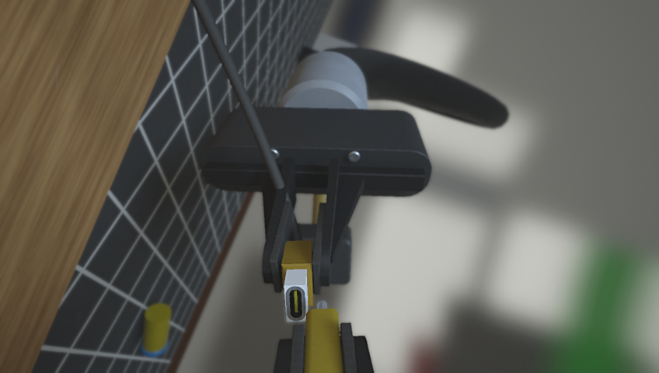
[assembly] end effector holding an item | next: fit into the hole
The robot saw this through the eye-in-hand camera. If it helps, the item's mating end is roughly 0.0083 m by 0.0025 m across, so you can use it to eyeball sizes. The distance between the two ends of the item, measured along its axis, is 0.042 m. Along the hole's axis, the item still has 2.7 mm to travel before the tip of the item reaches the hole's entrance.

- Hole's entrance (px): (295,303)
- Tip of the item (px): (322,313)
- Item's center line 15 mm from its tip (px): (323,358)
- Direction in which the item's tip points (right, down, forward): [-0.04, -0.29, 0.96]
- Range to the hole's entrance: 9.4 cm
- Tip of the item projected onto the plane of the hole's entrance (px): (322,306)
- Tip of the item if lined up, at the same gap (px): (295,310)
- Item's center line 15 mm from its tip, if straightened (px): (323,358)
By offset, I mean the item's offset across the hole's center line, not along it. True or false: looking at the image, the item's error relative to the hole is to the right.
True
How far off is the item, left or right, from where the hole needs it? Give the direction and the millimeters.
7.1 mm right
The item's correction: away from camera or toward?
Toward the camera.
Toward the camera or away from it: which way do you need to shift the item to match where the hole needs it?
Toward
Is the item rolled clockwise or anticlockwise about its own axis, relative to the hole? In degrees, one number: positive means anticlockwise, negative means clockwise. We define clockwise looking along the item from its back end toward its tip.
0
